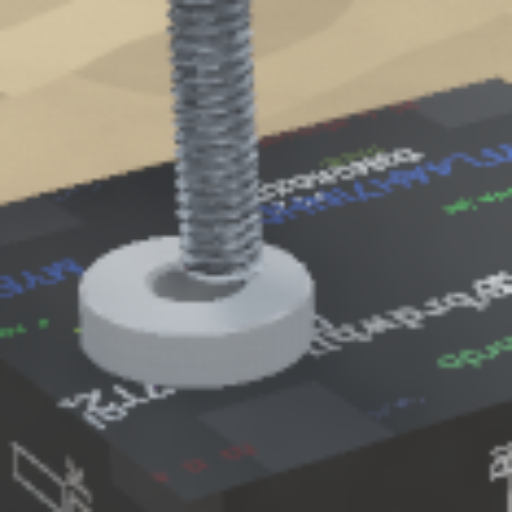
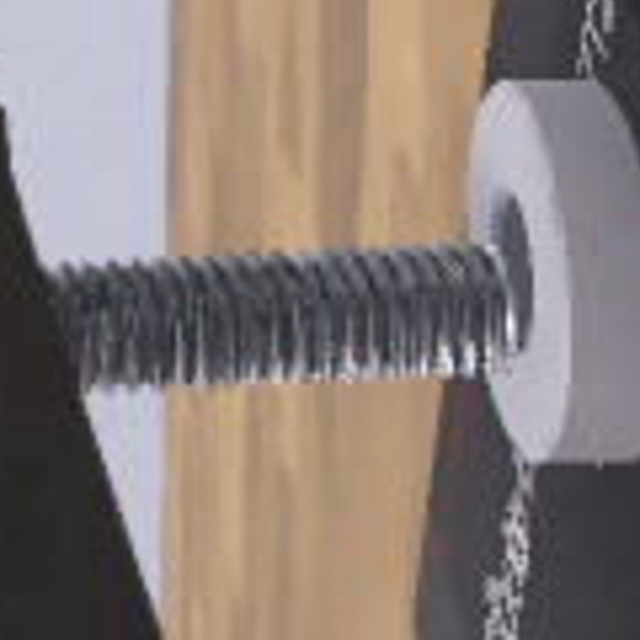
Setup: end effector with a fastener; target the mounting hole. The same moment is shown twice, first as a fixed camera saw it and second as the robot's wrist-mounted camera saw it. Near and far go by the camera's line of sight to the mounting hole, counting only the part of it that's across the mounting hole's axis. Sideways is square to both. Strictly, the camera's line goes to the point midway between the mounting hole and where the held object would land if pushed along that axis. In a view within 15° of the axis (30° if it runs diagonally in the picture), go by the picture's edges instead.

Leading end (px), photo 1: (222, 268)
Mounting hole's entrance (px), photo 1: (195, 280)
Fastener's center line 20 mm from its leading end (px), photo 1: (211, 64)
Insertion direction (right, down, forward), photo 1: [0.01, 0.89, 0.46]
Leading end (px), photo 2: (499, 305)
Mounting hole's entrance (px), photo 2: (511, 266)
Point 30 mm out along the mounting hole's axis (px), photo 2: (19, 265)
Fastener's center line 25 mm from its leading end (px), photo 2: (96, 327)
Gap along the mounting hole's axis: 0.4 mm
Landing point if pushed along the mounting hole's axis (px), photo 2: (506, 305)
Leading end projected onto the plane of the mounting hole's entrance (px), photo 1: (222, 272)
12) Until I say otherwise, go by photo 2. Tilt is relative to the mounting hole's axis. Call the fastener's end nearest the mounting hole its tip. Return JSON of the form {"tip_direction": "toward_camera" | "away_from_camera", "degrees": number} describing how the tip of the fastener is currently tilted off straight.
{"tip_direction": "away_from_camera", "degrees": 3}
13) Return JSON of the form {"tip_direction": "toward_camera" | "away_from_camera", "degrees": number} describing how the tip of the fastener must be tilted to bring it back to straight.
{"tip_direction": "toward_camera", "degrees": 3}
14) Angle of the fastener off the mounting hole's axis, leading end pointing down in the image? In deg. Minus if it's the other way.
-3
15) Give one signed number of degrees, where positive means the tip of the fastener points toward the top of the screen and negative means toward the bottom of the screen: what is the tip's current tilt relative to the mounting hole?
3
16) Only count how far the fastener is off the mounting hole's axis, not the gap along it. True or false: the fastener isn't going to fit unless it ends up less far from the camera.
True
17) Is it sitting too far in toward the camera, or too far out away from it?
Too far out away from it
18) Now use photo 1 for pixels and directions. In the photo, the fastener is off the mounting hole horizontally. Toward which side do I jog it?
The left side
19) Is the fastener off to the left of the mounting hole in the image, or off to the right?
It's off to the right.
